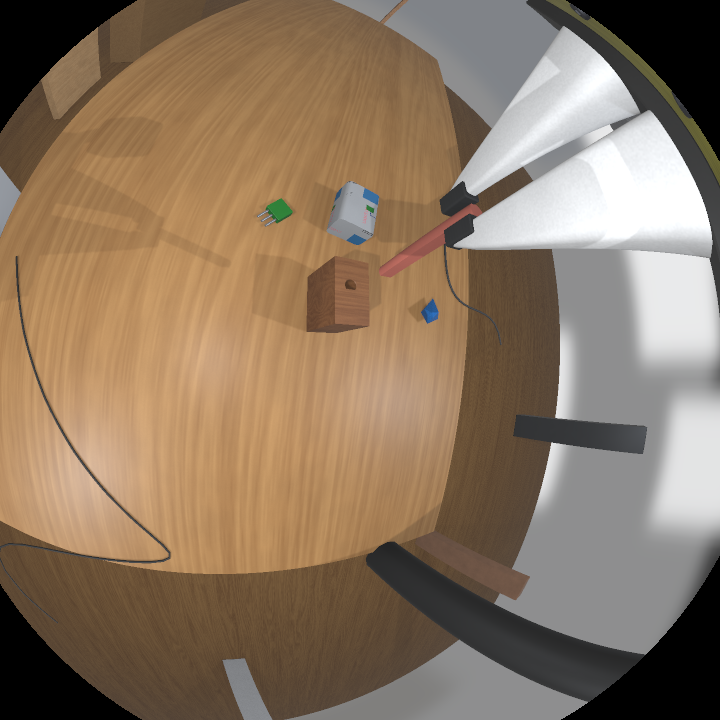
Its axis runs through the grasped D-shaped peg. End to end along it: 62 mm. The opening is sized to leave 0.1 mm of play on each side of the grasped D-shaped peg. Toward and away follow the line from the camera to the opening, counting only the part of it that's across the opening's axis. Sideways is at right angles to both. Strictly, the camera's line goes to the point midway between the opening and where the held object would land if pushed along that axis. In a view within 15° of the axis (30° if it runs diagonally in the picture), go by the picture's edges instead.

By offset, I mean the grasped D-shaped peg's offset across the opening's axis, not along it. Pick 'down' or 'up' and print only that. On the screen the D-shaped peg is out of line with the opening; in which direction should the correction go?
up
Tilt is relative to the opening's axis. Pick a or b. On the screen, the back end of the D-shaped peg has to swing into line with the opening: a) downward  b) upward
a
